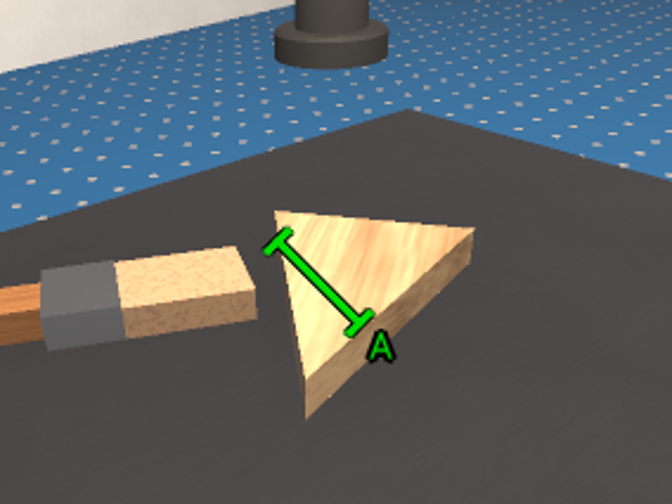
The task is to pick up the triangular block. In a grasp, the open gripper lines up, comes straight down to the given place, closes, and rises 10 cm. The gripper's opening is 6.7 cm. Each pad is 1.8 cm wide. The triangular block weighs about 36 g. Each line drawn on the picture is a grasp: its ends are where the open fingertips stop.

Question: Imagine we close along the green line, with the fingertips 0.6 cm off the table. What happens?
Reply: A finger hits the triangular block on the way in.
